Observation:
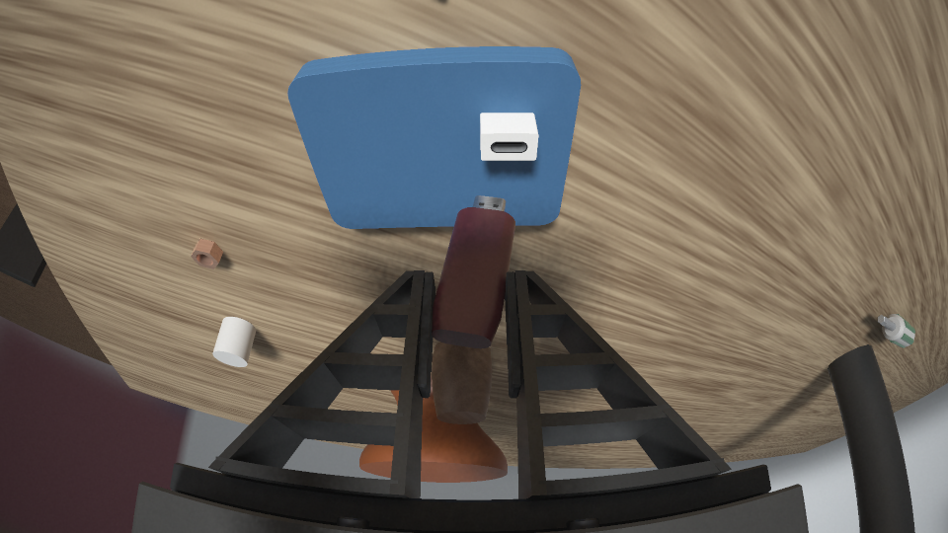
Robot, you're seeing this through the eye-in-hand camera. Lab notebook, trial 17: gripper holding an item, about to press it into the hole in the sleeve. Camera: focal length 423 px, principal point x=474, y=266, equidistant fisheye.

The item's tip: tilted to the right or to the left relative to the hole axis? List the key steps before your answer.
Tip at x=490, y=199
30 mm back along its center line: x=470, y=295
If it were straight, that would be at x=493, y=296
The difference has a component of 23.2 px to the left
At about 4.57 px/mm, that's 23.2 / 4.57 = 5.1 mm
Its rear end leans asin(5.1 / 30) = 10° that way, so its tip points to the right
=> Right

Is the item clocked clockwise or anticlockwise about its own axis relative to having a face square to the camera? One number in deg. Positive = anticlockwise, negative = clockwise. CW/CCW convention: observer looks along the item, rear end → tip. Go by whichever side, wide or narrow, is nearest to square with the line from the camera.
7

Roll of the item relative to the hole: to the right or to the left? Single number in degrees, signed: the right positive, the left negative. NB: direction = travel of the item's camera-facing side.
1

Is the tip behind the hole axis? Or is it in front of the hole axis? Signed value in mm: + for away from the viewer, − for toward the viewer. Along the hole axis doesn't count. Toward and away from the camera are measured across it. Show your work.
Tip at x=490, y=199, hole at x=509, y=147
Gap along the axis ≈ 7.7 mm
Pushed straight in, it lands at x=489, y=180
Its miss has a component of 31.6 px away from the viewer
Scale that way ≈ 2.86 px/mm
Offset = 31.6 / 2.86 = 11.0 mm
=> 11.0

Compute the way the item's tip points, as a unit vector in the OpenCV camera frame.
[0.17, -0.80, 0.58]

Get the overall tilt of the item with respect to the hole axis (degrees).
10
